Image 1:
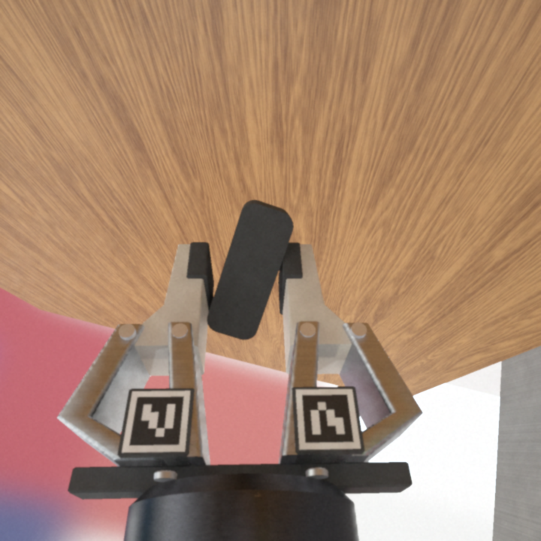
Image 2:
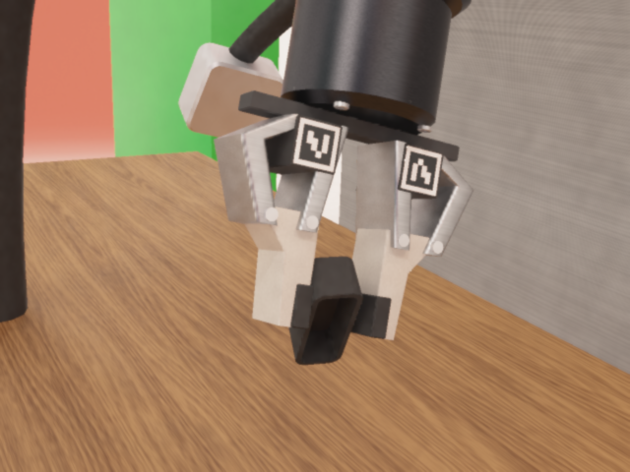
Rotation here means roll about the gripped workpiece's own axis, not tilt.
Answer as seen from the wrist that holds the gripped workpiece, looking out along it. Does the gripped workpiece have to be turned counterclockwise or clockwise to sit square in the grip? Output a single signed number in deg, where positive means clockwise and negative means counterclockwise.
-18.3

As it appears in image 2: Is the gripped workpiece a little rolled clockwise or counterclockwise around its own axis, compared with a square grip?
Counterclockwise

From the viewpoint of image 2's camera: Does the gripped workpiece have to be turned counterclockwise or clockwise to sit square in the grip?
Clockwise

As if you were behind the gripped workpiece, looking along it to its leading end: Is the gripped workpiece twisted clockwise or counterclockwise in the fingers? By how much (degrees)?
Clockwise, 18.3°
